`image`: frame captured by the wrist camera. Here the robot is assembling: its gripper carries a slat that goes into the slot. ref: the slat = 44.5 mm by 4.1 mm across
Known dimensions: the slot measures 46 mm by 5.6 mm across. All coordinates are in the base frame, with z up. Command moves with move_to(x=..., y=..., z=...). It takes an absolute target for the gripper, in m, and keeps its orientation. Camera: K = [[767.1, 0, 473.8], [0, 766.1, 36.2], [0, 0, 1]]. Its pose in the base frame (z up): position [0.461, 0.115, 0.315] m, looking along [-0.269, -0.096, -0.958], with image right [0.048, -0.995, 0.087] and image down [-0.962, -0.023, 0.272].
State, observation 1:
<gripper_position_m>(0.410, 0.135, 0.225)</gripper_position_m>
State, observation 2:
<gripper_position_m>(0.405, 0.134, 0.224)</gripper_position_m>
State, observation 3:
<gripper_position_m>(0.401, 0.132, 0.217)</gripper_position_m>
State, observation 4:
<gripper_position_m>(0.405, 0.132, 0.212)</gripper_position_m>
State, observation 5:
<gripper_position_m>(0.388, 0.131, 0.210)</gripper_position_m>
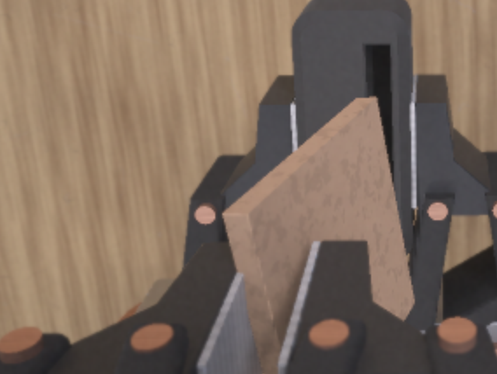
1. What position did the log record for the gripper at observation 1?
(0.410, 0.135, 0.225)
